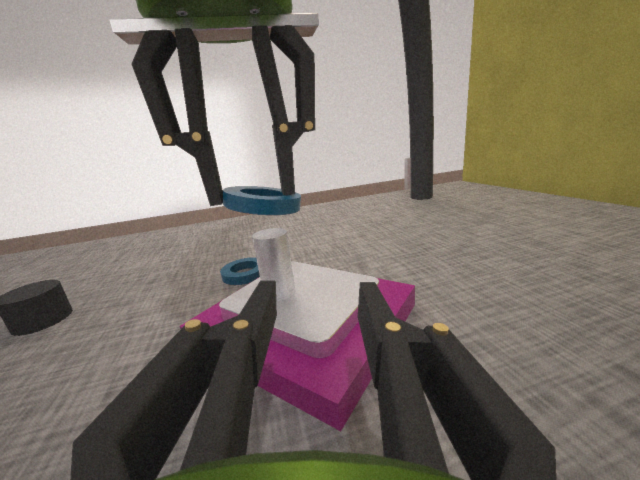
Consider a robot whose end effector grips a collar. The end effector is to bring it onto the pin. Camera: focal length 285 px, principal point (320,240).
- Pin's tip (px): (269,233)
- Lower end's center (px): (262,206)
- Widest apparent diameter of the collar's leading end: 77 px
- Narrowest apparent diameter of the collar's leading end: 16 px
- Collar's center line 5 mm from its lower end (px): (262,198)
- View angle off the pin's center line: 73°
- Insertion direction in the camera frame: [0.10, 0.94, 0.34]
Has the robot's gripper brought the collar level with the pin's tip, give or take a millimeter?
No
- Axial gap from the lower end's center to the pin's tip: 18.6 mm
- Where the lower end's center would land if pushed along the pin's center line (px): (267,233)
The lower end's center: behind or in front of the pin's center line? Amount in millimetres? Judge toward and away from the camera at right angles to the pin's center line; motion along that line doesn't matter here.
Hard to tell from this view: probably between 3.0 mm in front and 7.0 mm behind. A closer look or another angle would help.
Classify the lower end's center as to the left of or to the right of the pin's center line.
Left
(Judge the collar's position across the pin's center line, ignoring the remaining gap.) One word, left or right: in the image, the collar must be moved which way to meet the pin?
right
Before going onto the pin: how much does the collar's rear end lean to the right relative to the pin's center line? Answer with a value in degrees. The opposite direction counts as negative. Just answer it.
12
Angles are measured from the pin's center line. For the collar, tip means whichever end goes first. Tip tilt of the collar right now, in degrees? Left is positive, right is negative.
+12°
